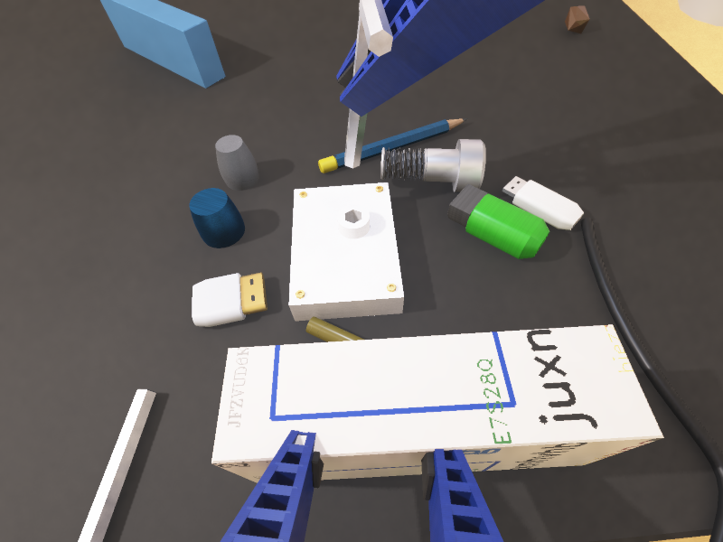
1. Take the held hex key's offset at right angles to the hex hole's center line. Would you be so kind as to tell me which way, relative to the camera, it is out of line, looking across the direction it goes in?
Away from the camera
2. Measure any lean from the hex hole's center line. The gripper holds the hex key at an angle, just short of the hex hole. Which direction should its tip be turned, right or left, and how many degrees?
Right, 9.0 degrees
